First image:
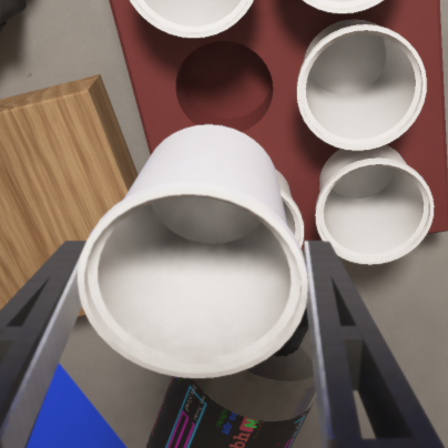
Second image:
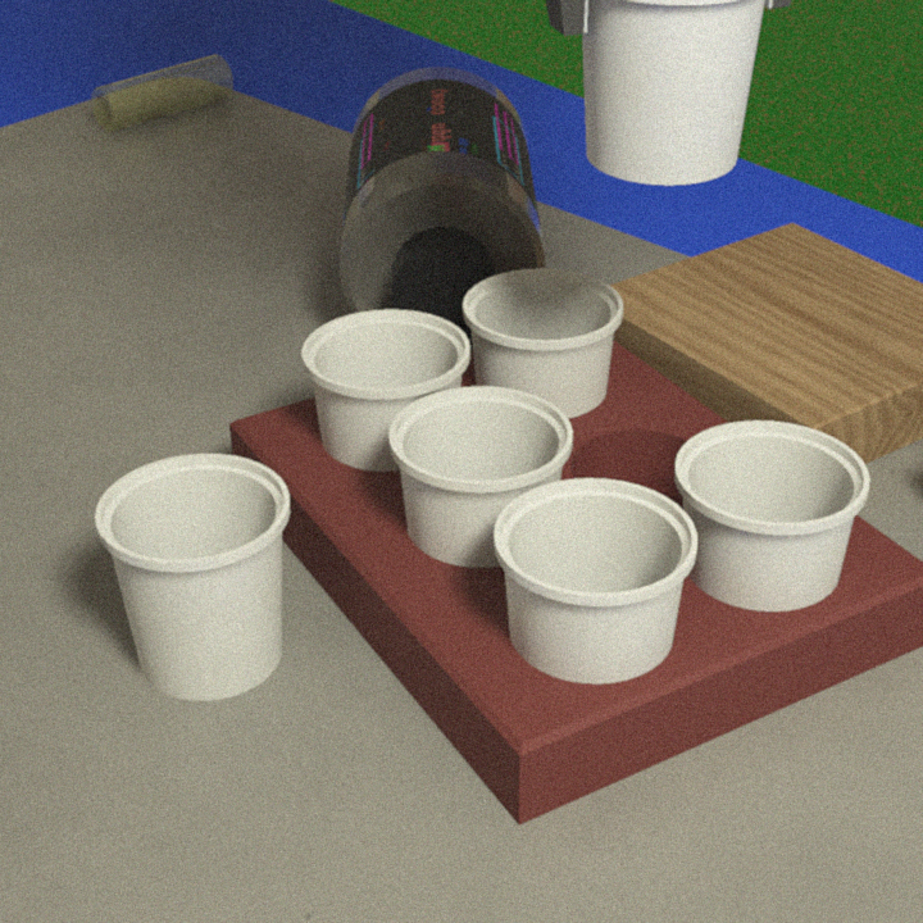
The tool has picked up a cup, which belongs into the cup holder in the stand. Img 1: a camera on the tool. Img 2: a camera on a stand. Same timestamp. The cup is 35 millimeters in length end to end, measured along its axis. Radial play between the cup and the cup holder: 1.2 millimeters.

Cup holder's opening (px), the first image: [224, 89]
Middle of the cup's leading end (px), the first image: [210, 187]
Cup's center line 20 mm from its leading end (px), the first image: [202, 238]
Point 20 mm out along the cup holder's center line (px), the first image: [220, 111]
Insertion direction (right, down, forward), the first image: [-0.02, -0.43, 0.90]
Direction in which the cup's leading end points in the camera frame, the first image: [-0.01, -0.42, 0.91]
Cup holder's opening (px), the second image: [641, 467]
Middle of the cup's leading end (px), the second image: [661, 155]
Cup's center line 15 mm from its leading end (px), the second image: [666, 75]
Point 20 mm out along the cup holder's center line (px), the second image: [646, 384]
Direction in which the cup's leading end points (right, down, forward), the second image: [0.00, 0.84, 0.55]
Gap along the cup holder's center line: 70.0 mm
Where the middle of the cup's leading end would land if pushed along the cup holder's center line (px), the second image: [641, 473]
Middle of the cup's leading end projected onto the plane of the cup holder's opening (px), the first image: [227, 82]
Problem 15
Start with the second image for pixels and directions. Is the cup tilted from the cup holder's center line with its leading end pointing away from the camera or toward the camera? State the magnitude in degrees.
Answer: 0.3 degrees away
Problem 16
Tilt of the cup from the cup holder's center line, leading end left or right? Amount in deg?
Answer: 0.5 degrees left
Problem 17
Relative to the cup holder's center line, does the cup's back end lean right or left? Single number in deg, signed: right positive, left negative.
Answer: 0.5
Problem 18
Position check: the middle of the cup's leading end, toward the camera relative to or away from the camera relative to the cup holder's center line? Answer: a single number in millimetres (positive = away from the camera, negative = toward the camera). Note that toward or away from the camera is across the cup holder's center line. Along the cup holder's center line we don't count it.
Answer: -2.2
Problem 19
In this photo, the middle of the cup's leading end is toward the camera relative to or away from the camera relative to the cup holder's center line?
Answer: Toward
